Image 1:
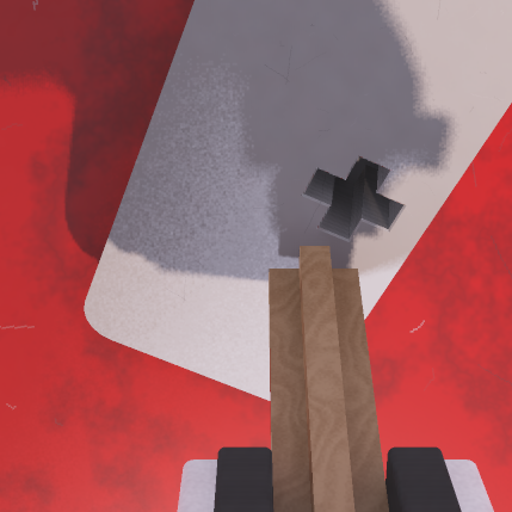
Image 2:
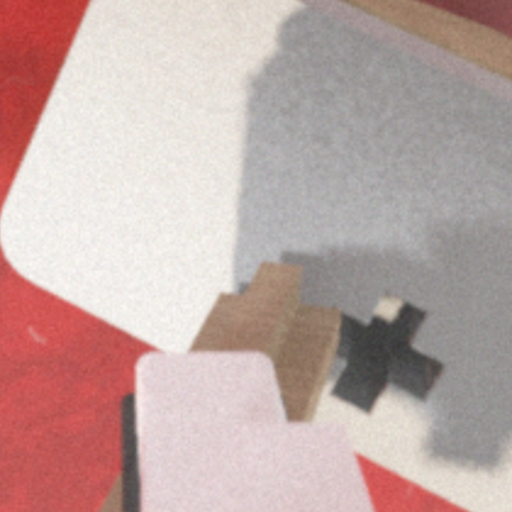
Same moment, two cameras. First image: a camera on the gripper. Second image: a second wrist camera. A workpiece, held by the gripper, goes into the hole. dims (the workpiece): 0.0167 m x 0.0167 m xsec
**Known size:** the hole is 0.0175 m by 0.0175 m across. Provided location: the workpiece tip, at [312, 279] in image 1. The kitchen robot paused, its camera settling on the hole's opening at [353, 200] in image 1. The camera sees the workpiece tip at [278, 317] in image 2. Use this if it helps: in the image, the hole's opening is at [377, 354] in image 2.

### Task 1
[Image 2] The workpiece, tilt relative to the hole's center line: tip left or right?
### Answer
Right
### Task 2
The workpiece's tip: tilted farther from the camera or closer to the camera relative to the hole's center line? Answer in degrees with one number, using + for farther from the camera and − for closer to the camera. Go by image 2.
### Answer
-9
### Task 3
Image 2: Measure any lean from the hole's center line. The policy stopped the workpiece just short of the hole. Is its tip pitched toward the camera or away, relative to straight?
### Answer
Its tip is pitched toward the camera.
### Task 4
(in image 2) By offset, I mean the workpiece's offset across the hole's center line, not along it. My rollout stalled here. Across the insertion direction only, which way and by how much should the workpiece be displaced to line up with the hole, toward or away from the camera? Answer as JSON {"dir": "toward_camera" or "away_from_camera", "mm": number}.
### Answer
{"dir": "away_from_camera", "mm": 4}
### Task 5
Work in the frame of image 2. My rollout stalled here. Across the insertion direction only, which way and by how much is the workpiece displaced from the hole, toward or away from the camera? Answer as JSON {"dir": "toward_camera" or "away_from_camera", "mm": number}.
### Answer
{"dir": "toward_camera", "mm": 4}
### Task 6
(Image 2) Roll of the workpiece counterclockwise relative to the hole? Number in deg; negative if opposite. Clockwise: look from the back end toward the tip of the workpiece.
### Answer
22
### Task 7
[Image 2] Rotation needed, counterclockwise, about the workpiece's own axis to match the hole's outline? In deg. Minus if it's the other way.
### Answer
-22
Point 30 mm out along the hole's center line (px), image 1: [343, 305]
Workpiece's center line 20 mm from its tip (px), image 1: [318, 358]
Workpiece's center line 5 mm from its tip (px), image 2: [271, 334]
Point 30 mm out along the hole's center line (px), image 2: [365, 445]
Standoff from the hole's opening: 7 mm
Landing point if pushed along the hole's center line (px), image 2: [285, 300]
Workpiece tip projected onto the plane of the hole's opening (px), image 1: [316, 255]
